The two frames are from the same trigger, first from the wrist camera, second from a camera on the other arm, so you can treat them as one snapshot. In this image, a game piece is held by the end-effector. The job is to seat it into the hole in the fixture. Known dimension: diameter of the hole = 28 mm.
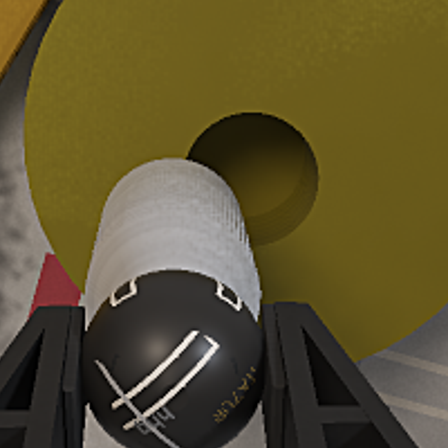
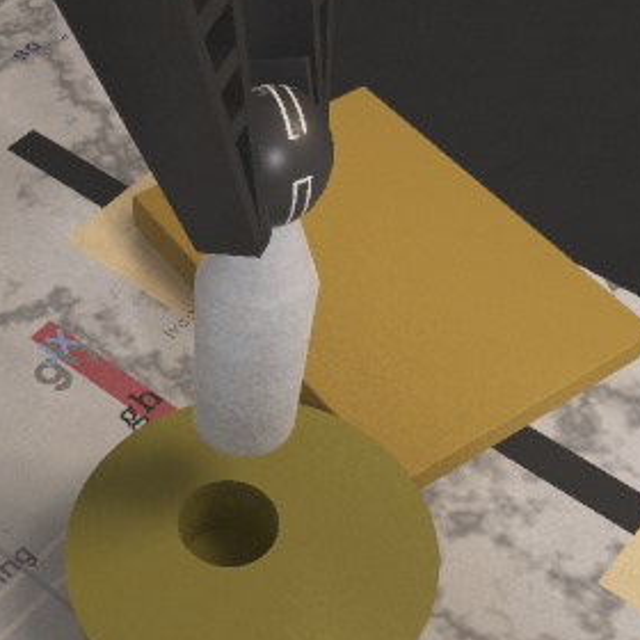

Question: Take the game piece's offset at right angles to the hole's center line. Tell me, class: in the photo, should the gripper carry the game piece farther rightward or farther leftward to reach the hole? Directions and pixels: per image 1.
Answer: It should carry it farther rightward.

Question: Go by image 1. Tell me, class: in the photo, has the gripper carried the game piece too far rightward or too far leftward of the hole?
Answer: It has carried it too far leftward.

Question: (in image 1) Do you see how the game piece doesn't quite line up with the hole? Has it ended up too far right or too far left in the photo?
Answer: It's ended up too far left.

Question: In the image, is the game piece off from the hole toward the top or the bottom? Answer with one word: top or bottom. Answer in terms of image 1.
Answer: bottom
